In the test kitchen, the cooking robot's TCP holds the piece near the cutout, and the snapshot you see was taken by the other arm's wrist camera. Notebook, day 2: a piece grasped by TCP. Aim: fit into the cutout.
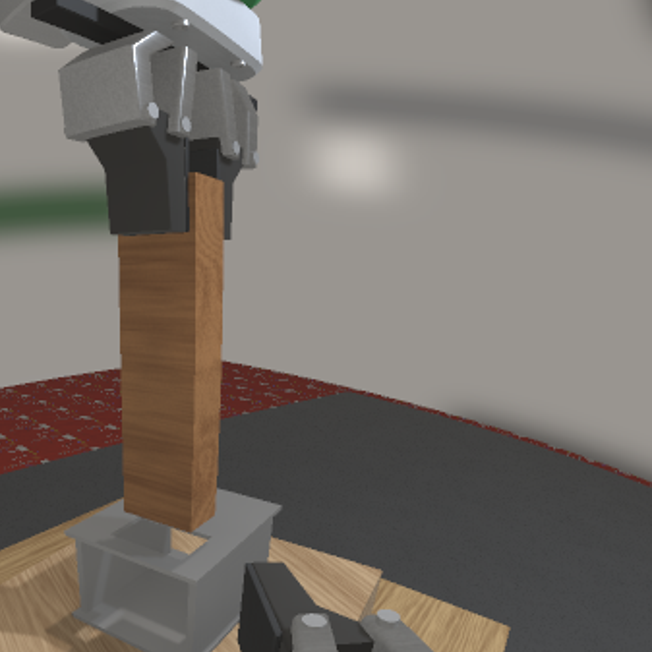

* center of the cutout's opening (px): x=160, y=535
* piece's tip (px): x=169, y=513
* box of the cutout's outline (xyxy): [109, 514, 212, 560]
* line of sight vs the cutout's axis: 62°
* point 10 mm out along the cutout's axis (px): x=161, y=511
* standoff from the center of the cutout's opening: 10.1 mm
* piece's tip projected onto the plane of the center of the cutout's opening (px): x=169, y=538
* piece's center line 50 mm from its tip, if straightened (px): x=170, y=372

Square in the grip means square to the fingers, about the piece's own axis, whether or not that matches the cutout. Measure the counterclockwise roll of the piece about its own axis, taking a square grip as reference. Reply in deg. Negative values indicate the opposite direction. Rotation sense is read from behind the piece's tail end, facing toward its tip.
0

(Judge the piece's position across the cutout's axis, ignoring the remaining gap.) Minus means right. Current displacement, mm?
-3.0 mm

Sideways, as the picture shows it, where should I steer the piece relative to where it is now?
Further left

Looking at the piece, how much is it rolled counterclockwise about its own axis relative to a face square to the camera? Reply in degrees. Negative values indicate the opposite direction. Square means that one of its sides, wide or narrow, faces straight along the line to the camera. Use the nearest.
-34
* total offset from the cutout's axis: 3.6 mm
